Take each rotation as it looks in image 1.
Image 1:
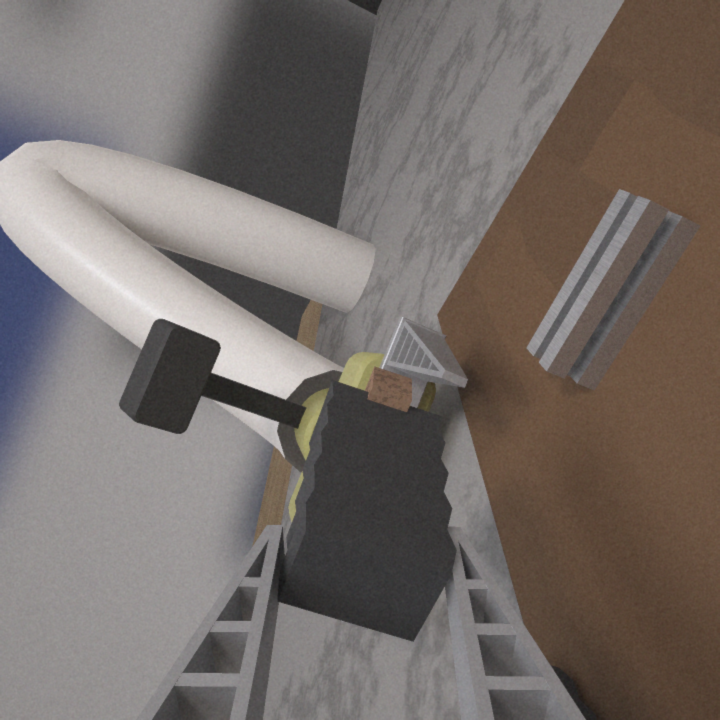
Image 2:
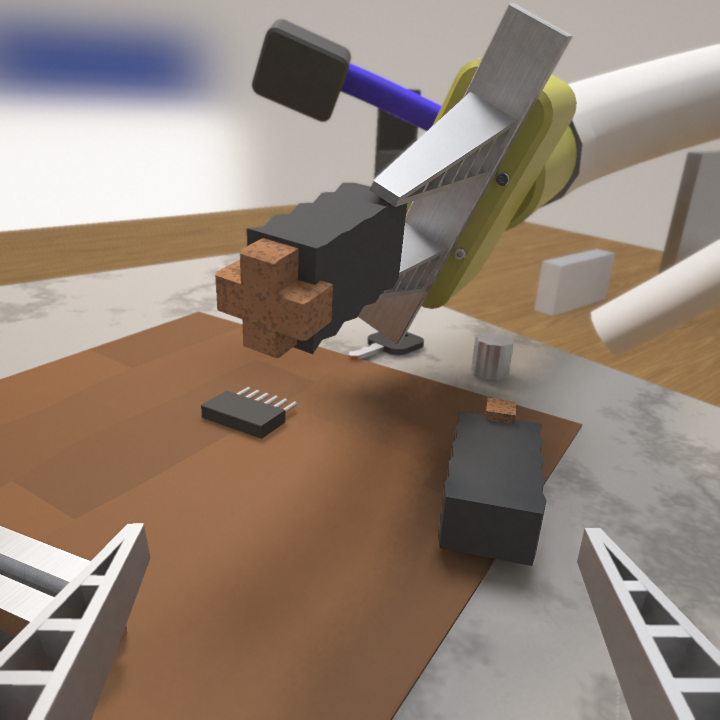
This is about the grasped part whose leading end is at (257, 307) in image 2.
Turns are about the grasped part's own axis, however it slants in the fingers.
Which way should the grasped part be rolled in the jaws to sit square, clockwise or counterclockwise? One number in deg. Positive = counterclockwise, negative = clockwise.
19
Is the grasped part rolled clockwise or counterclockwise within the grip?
Clockwise
